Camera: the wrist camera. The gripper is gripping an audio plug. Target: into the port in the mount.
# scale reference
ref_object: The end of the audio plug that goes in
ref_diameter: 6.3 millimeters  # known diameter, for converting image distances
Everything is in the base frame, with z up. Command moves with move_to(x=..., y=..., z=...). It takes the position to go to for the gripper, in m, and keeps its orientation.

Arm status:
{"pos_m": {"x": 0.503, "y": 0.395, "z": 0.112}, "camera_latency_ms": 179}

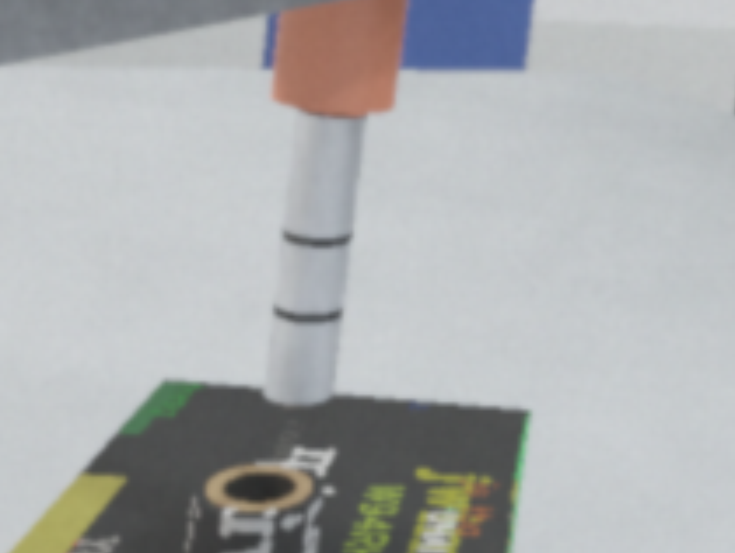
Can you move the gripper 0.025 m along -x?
move_to(x=0.478, y=0.395, z=0.112)
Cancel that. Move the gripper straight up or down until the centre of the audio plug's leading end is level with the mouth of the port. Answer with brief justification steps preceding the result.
Now at {"x": 0.503, "y": 0.395, "z": 0.112}
Move by {"x": 0.000, "y": 0.000, "z": -0.007}
x: 0.503 + 0.000 = 0.503
y: 0.395 + 0.000 = 0.395
z: 0.112 - 0.007 = 0.105
Answer: move_to(x=0.503, y=0.395, z=0.105)
